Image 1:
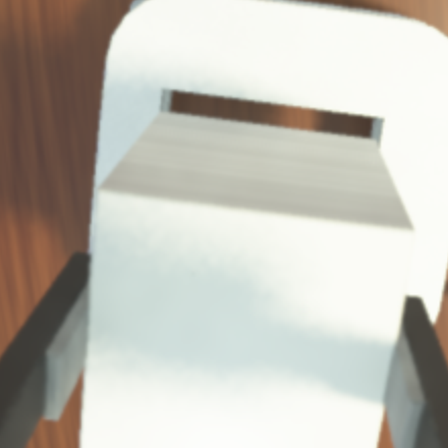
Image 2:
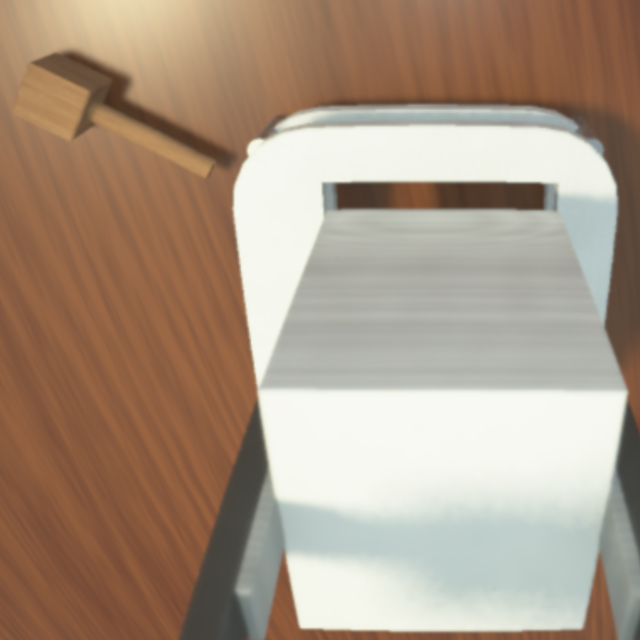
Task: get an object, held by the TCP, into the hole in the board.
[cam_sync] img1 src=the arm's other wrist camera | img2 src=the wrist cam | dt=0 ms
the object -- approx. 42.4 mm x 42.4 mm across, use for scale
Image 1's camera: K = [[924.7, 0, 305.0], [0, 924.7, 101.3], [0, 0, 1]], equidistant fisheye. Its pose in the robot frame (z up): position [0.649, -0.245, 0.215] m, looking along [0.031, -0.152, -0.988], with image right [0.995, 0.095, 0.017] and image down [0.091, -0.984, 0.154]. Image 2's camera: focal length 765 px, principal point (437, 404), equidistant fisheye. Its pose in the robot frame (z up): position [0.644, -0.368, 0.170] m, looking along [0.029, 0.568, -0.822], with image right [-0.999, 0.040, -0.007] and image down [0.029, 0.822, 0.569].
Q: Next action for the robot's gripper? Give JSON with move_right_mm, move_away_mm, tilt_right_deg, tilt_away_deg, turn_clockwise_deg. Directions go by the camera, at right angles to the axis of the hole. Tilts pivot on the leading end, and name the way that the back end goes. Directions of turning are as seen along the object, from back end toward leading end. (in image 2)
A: {"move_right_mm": -0.6, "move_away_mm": 0.5, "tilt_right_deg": 0, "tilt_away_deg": 0, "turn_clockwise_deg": 0}

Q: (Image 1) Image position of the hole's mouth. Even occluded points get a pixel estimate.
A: (259, 210)

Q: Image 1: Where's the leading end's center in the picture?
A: (254, 228)

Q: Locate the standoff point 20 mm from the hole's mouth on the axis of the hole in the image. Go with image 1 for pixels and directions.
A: (256, 238)

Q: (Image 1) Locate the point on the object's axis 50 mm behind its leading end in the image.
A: (241, 327)

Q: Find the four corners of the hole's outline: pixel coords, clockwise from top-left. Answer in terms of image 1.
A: (162, 88), (385, 117), (352, 324), (141, 297)

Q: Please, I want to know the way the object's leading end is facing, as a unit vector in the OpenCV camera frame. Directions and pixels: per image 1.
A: [-0.01, -0.16, 0.99]

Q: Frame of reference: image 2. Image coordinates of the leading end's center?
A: (442, 311)

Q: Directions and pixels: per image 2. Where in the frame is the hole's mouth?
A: (439, 287)

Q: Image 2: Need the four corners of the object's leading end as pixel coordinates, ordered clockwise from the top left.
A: (327, 209), (558, 210), (543, 402), (341, 401)

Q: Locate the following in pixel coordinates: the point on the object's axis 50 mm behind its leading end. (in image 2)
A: (442, 476)

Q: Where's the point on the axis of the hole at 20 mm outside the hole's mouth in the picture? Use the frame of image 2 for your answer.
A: (439, 334)

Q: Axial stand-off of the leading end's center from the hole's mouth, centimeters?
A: 1.18 cm

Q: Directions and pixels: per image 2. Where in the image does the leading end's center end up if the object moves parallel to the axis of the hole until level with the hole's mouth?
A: (442, 285)

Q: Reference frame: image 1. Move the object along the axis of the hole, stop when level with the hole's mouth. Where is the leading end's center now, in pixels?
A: (256, 212)

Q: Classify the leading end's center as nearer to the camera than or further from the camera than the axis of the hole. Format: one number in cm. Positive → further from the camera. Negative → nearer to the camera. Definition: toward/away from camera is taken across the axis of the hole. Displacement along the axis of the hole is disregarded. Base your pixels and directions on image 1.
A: 0.05
